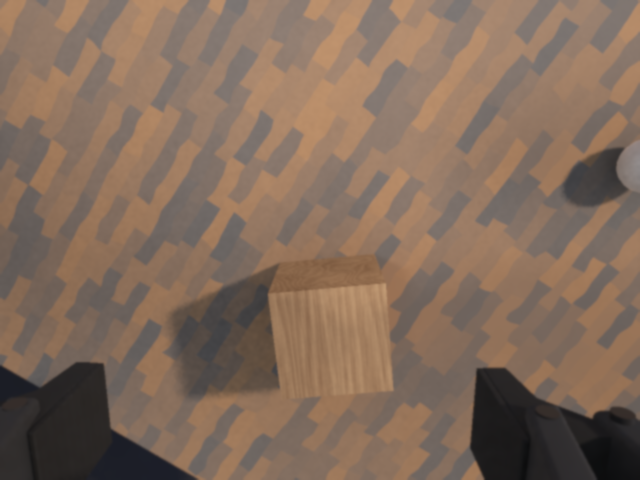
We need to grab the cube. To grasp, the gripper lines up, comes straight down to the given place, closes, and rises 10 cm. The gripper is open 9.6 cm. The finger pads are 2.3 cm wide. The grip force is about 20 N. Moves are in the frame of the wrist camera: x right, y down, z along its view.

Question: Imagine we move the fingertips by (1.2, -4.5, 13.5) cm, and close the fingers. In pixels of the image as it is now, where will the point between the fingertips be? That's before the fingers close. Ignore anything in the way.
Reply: (327, 236)

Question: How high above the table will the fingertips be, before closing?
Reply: 3.6 cm

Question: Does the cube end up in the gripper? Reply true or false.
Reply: false

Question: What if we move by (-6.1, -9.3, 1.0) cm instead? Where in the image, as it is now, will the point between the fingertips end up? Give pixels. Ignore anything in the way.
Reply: (77, 65)

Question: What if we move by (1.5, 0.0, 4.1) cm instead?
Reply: (340, 364)

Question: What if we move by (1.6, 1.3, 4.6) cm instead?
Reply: (341, 396)

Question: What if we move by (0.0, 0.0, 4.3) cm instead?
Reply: (297, 362)

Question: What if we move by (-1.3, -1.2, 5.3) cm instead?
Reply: (263, 324)

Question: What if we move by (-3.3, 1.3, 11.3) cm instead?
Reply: (239, 350)
